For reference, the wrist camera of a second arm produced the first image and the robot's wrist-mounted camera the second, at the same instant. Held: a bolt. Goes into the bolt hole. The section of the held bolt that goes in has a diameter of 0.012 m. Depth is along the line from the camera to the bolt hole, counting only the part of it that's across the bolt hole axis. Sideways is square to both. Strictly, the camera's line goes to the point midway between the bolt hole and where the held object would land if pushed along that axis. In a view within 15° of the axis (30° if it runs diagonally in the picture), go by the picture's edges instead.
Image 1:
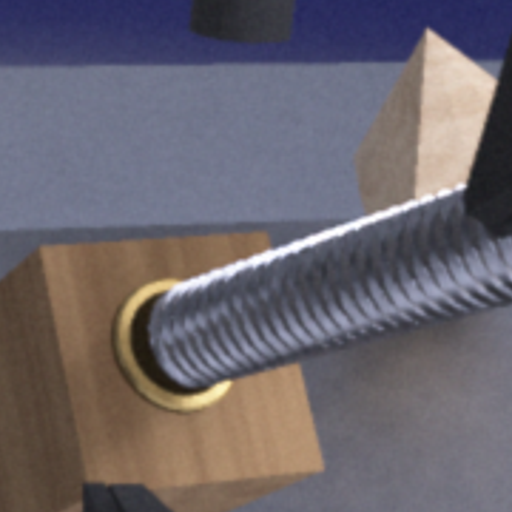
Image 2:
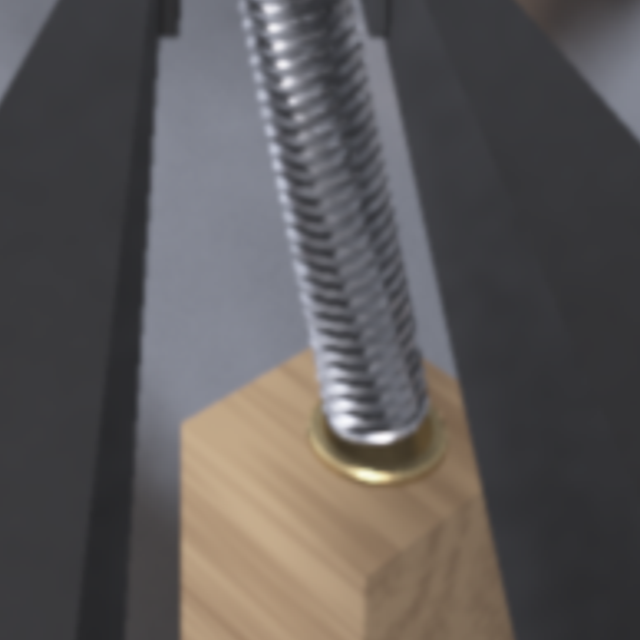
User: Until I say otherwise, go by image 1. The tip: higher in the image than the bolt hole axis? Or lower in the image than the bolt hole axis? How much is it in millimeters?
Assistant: 0.0 mm

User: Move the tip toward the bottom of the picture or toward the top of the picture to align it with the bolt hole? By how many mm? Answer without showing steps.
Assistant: 0.0 mm

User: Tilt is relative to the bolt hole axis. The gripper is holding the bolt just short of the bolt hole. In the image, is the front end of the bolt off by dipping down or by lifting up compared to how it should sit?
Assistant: up

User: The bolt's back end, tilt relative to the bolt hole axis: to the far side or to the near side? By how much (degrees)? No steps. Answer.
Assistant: far side, 5.9 degrees

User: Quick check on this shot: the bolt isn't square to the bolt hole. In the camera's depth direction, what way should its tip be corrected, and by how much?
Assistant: Away from the camera, 5.9°
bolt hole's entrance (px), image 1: [179, 342]
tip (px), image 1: [189, 337]
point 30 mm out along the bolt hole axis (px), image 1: [320, 253]
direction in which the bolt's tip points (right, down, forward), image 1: [-0.46, 0.21, 0.87]
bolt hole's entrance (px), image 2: [377, 425]
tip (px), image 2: [378, 408]
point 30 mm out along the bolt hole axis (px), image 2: [385, 184]
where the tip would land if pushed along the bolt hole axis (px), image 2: [377, 425]
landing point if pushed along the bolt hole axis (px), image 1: [179, 343]

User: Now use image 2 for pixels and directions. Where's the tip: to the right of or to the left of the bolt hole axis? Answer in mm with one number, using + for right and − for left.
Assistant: 0.0
